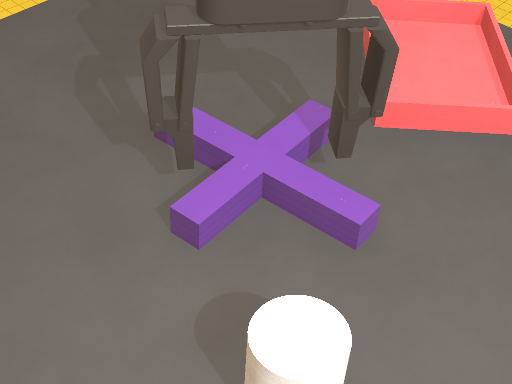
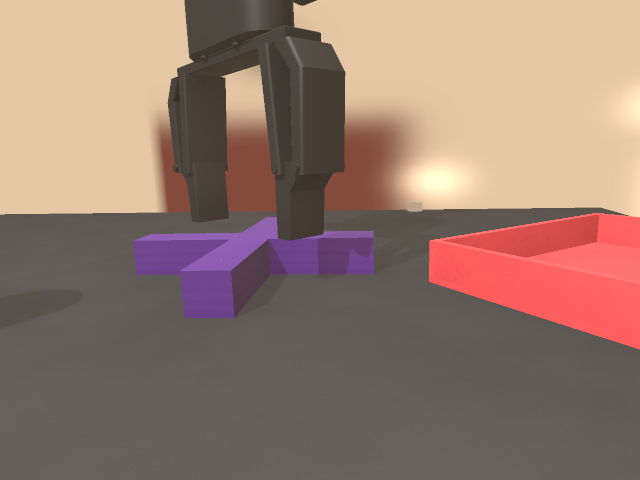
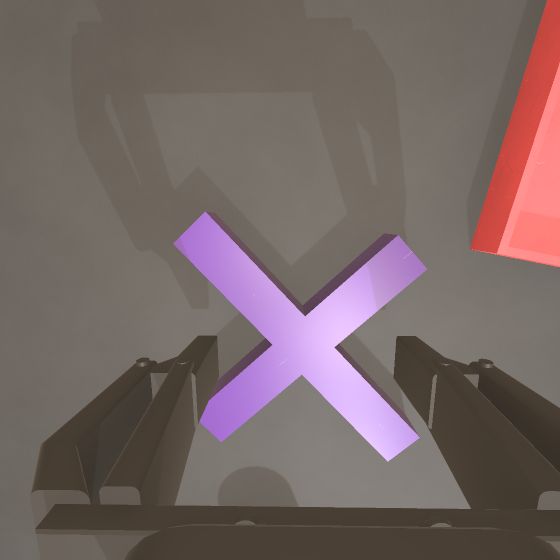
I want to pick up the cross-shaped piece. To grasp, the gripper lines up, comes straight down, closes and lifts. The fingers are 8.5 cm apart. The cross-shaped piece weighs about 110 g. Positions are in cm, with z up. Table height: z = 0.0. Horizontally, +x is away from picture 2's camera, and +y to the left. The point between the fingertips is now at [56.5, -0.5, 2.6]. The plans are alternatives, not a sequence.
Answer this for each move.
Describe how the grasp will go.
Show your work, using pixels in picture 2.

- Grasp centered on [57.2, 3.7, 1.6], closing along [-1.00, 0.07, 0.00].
Open fingertips: [148, 260] and [204, 231]
Their height above the table: 1.6 cm
Way in: clear.
The fingers overlap it by 0.4 cm from their tips.
Width at the pads: 2.1 cm
Once gripped, the pads press on it head-on.
Weight: about 110 g
Center of mass: [255, 252], 4.4 cm horizontally from the middle of where it's gripped
The pads can hold that.
Answer: It's held firmly, and lifts cleanly.

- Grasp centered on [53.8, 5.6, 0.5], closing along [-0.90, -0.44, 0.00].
Open fingertips: [123, 262] and [133, 300]
Their height above the table: 0.5 cm
Way in: clear.
The fingers overlap it by 1.5 cm from their tips.
They only catch its edge, so the first finger pushes it aside.
Answer: A finger catches its edge, and pushes it aside.

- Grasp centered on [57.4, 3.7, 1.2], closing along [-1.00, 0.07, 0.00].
Open fingertips: [150, 267] and [205, 237]
Their height above the table: 1.2 cm
Way in: clear.
The fingers overlap it by 0.8 cm from their tips.
Width at the pads: 2.1 cm
Once gripped, the pads press on it head-on.
Weight: about 110 g
Center of mass: [255, 252], 4.5 cm horizontally from the middle of where it's gripped
The pads can hold that.
Answer: It's held firmly, and lifts cleanly.
